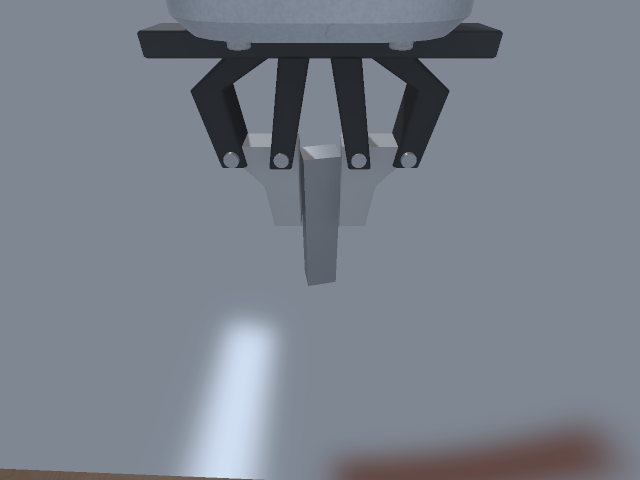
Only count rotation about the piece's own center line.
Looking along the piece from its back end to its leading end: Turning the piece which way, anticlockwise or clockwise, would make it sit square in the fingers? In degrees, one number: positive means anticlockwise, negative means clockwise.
-11.6

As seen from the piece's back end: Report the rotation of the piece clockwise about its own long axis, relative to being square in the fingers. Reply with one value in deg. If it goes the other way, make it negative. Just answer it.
-11.6

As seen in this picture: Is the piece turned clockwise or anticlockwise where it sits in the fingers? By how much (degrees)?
Anticlockwise, 11.6 deg

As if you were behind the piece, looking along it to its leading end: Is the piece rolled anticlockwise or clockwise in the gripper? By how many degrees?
Anticlockwise, 11.6 deg
